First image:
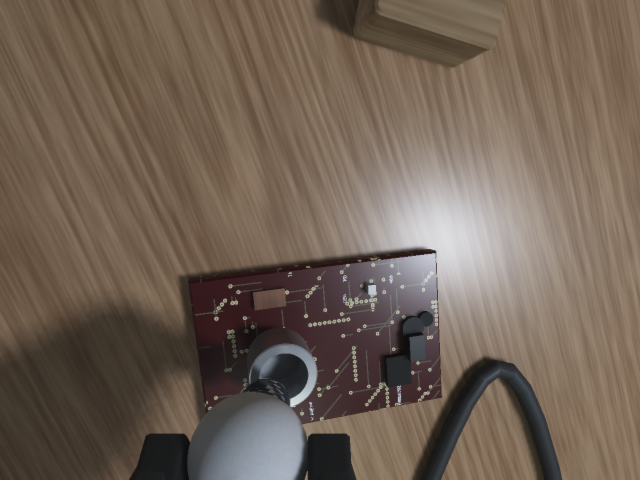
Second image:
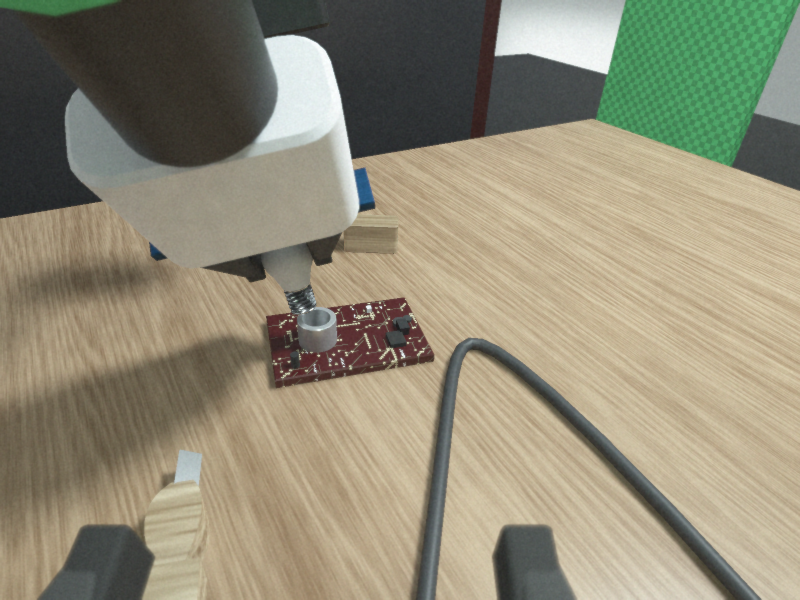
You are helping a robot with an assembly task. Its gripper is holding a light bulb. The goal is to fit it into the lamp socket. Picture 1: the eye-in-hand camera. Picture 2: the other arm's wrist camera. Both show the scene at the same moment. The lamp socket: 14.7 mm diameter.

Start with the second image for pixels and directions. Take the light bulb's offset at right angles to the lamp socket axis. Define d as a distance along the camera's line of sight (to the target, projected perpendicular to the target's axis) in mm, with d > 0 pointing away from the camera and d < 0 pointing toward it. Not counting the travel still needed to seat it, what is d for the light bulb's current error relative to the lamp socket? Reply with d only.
-2.7

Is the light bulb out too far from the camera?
No

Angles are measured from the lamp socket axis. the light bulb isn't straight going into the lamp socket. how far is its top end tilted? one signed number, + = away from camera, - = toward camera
+8°

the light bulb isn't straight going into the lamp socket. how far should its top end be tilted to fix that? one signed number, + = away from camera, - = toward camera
-8°

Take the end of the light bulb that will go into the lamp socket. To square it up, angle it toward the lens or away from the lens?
Away from the lens

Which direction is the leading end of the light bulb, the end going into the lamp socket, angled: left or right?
right

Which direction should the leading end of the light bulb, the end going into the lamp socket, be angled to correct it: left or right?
left

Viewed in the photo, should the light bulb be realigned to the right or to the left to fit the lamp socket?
Right

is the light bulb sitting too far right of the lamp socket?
no

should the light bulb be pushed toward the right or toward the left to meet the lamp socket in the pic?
toward the right
